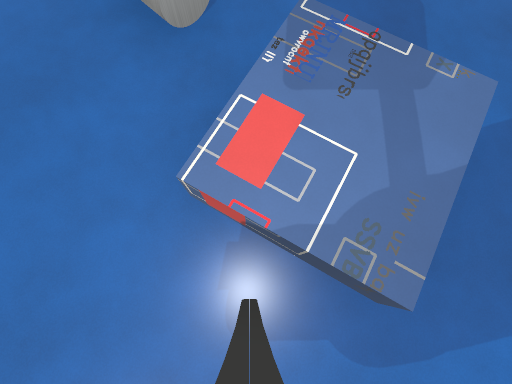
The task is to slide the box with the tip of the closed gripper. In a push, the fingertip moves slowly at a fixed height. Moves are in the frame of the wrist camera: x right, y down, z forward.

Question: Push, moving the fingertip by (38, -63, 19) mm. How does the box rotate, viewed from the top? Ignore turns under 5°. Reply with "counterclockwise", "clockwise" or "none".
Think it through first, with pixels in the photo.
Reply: The push goes from (249, 308) to (323, 170).
In the photo, it goes mostly up.
The center of mass is at (337, 141).
The push's line passes through the center of mass.
Pushing up, through the center of mass, slides it with almost no turn.
Answer: none

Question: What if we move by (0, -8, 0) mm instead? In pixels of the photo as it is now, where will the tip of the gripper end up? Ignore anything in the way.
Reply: (249, 291)

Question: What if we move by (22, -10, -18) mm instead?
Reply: (306, 301)

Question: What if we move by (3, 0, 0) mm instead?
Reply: (256, 308)

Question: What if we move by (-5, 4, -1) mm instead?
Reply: (238, 317)

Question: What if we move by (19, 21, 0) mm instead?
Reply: (293, 355)
